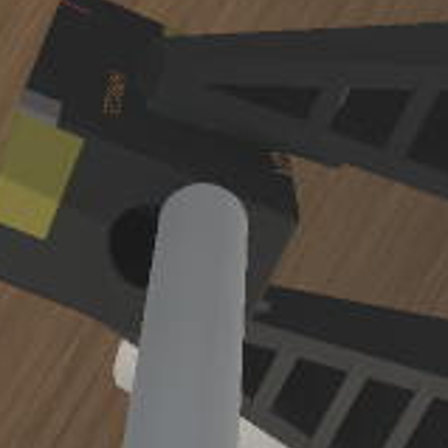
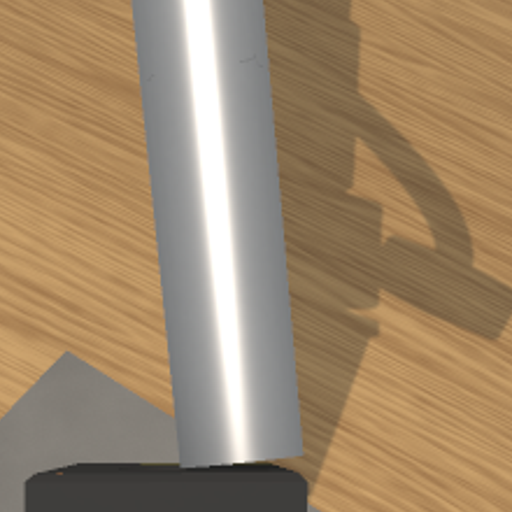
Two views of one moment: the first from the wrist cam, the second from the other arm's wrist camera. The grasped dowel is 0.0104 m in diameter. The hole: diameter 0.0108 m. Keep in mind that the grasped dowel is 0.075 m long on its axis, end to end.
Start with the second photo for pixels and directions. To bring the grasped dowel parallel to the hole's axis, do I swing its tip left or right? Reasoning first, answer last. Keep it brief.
Tip at (241, 461)
30 mm back along its center line: (205, 85)
If it were straight, that would be at (242, 82)
The difference has a component of 36.8 px left
At about 12.53 px/mm, that's 36.8 / 12.53 = 2.9 mm
Its tail end leans asin(2.9 / 30) = 6° that way, so its tip points right
So: left

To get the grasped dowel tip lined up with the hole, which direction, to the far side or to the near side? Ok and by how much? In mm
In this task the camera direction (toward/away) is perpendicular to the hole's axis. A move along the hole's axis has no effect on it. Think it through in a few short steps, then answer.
The second photo: tip at (241, 461), hole at (180, 467)
The first photo: tip at (203, 224), hole at (151, 247)
Let g be the gap along the axis, d the offset away from the second photo's camera, and s the offset to the right in the second photo
s ≈ 5.3 mm
In the second photo it looks 0.5 mm out along the axis: 1.0 g + 0.03 d = 0.5
In the first photo it looks 5.8 mm across the axis (right is positive): -0.94 d + 0.33 s = 5.8
Solving: g = 0.6 mm, d = -4.3 mm
So: far side, 4.3 mm

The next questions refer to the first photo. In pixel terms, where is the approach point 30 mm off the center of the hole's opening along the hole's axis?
(142, 361)

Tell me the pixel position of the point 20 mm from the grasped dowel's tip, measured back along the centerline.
(194, 309)

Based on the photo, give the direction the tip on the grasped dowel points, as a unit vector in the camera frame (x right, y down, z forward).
[0.08, -0.60, 0.80]

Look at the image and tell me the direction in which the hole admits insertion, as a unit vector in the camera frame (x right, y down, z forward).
[0.03, -0.52, 0.85]

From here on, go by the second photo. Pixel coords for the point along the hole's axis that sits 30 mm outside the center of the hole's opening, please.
(177, 106)

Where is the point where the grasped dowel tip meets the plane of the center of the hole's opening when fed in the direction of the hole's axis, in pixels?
(241, 468)

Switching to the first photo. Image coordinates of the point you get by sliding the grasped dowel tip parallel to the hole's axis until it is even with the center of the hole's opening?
(203, 223)
